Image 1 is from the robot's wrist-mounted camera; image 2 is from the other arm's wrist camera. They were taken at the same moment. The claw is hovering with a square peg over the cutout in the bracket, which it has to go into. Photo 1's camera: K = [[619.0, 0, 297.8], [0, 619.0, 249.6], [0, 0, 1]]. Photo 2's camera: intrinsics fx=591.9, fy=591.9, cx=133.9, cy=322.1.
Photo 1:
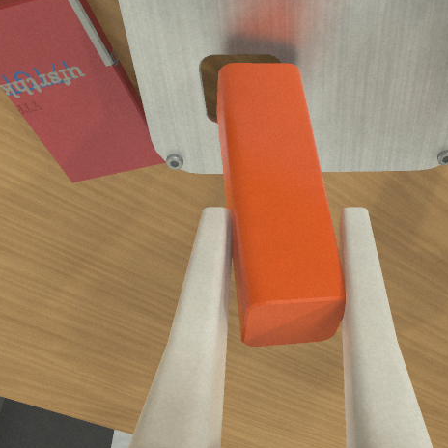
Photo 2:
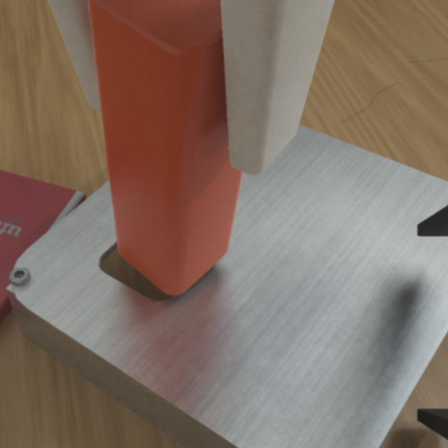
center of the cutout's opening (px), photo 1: [243, 90]
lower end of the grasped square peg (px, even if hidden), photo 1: [257, 92]
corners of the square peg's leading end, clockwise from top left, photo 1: [220, 63], [299, 63], [289, 119], [218, 120]
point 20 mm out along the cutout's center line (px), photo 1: [240, 140]
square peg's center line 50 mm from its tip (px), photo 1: [283, 259]
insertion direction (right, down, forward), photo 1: [-0.02, -0.77, 0.64]
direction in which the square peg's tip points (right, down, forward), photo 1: [-0.15, -0.85, 0.51]
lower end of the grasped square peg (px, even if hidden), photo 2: [172, 247]
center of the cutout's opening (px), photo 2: [154, 257]
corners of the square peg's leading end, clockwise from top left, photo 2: [114, 248], [171, 199], [231, 246], [174, 299]
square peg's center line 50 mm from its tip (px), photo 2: [178, 76]
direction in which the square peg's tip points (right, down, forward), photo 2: [0.04, 0.43, 0.90]
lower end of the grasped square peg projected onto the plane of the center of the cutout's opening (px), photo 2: [172, 259]
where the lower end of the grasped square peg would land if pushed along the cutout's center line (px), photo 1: [257, 83]
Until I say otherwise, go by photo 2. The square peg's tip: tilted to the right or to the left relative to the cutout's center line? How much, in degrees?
left, 1°
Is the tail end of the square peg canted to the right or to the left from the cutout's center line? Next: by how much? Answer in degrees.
right, 1°
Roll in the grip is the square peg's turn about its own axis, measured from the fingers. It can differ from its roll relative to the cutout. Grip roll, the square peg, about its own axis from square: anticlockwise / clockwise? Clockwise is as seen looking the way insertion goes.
clockwise
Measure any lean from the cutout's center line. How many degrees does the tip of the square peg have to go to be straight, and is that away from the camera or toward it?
11°, toward the camera
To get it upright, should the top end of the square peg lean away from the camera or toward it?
away
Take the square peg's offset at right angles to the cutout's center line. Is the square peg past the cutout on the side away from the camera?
No
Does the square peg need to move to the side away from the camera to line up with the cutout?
Yes
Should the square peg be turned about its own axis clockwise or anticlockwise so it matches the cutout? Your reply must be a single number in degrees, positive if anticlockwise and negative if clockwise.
7
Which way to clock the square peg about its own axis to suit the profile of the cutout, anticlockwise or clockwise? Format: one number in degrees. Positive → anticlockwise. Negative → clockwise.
7
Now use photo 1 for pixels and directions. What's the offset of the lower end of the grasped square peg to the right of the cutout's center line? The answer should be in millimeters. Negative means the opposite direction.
3.7
